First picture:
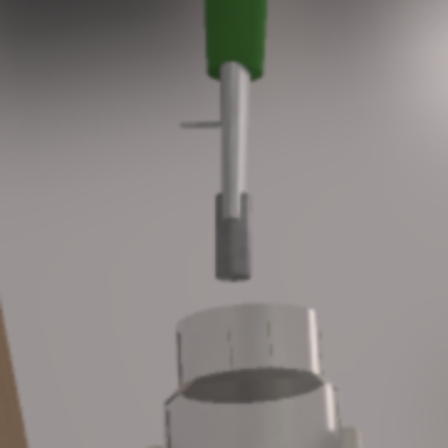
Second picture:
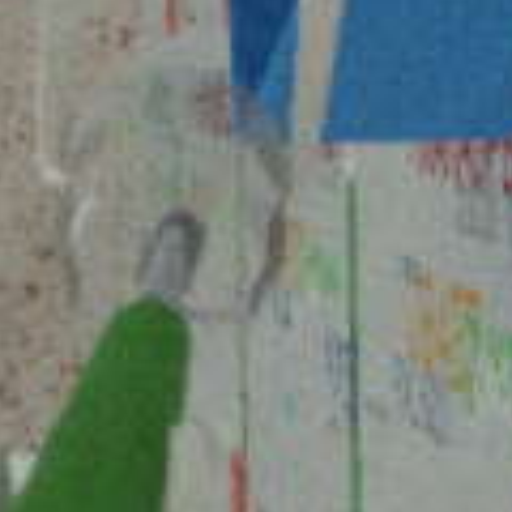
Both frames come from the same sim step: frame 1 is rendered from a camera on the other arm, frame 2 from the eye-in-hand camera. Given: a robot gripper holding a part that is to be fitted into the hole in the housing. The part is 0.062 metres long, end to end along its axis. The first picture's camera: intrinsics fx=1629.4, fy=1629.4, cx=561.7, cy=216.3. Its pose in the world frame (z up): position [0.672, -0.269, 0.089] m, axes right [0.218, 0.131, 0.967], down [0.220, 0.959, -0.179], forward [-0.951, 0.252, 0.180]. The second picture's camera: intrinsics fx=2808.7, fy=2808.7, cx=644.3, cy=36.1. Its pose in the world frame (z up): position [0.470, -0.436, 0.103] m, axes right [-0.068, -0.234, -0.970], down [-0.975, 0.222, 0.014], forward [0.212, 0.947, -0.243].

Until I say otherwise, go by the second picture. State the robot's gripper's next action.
Swing the part's back end 3.8° right and 4.4° away from the camera, pivoting on its tip. Move the part 1 mm left and 5 mm away from the camera. Then slide it straight in.
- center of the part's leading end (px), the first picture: [233, 277]
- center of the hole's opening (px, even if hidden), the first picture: [249, 323]
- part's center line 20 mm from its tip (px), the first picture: [234, 97]
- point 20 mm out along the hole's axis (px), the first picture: [240, 151]
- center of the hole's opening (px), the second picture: [166, 277]
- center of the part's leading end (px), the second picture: [180, 233]
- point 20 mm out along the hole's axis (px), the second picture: [154, 395]
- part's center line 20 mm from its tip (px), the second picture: [151, 327]
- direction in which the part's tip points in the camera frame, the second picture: [-0.06, -0.26, 0.96]
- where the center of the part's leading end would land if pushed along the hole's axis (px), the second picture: [182, 214]
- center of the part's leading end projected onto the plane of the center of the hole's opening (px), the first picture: [234, 310]

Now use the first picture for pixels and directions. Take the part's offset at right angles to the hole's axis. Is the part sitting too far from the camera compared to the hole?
No

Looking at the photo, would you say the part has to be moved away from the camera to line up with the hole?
Yes

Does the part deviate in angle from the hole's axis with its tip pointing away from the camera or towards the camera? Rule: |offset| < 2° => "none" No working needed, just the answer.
away

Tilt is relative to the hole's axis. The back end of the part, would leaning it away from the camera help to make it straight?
Yes
